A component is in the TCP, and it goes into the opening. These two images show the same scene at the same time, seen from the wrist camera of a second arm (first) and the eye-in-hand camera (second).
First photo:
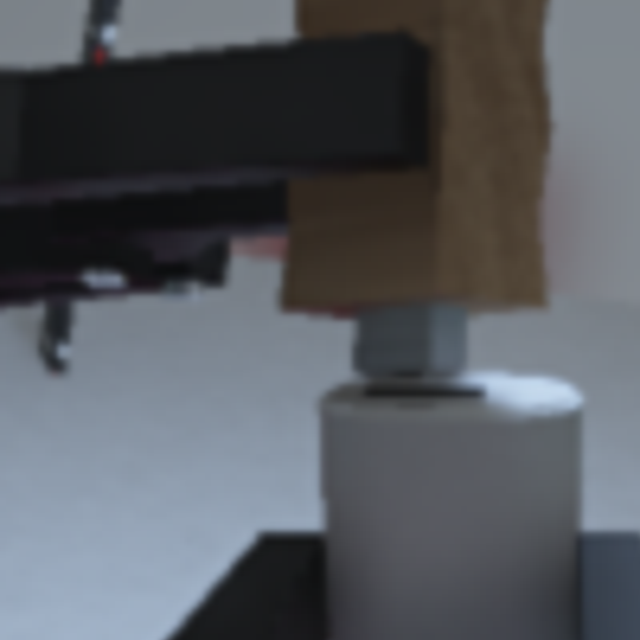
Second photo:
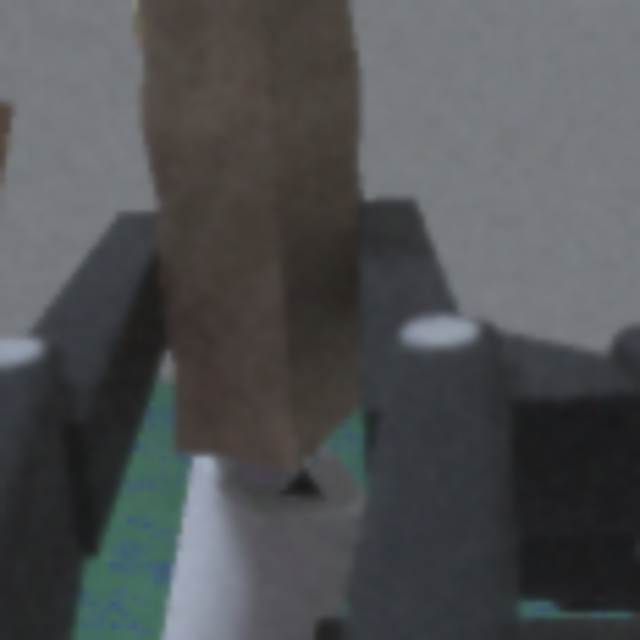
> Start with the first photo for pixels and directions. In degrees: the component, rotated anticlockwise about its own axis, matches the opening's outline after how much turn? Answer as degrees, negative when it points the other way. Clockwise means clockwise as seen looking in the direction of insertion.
41

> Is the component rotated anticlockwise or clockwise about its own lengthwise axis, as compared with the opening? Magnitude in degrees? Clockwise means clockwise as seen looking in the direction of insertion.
Clockwise, 41°

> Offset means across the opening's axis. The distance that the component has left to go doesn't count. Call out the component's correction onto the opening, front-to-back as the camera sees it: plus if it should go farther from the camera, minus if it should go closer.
-1 mm

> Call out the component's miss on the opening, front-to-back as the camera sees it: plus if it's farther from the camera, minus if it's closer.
+1 mm

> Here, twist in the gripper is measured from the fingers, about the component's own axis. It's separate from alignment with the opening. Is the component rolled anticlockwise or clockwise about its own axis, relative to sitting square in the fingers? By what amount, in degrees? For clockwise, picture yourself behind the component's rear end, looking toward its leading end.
Clockwise, 23°

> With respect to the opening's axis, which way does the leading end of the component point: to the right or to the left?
Left

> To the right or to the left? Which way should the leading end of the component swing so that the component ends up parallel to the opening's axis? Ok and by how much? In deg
Right, 2°

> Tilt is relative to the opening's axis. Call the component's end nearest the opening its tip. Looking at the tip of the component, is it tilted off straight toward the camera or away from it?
Toward

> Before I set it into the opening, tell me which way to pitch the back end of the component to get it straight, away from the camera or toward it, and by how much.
Toward the camera by 15°
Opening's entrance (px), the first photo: (424, 391)
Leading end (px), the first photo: (408, 374)
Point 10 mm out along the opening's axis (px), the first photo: (422, 264)
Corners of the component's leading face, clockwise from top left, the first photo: (355, 375), (430, 370), (463, 373), (387, 378)
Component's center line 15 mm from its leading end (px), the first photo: (413, 187)
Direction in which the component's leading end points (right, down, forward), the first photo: [-0.02, 1.00, 0.00]
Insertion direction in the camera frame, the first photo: [0.00, 0.97, 0.26]
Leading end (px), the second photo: (284, 468)
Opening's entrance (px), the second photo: (289, 474)
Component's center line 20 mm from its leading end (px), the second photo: (268, 263)
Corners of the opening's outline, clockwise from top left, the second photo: (255, 452), (297, 455), (325, 498), (281, 495)
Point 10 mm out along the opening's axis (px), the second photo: (309, 376)
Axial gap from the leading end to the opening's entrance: 1 mm
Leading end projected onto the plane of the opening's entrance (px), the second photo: (282, 480)
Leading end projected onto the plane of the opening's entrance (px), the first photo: (408, 389)

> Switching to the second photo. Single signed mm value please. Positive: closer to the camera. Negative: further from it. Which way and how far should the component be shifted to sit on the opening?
-2

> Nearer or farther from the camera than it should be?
nearer
